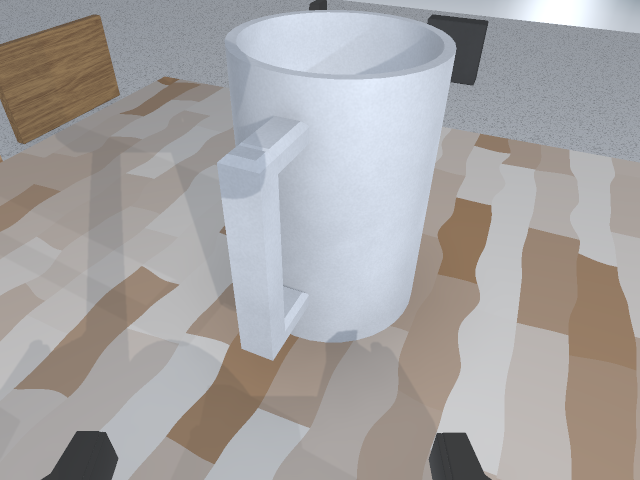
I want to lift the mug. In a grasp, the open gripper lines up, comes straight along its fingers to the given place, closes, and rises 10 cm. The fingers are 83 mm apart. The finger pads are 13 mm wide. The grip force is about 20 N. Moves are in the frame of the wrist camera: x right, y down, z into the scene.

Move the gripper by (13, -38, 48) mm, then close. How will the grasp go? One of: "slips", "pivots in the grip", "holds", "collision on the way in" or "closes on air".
holds

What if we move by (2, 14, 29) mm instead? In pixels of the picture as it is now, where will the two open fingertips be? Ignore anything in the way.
(158, 449) and (417, 450)
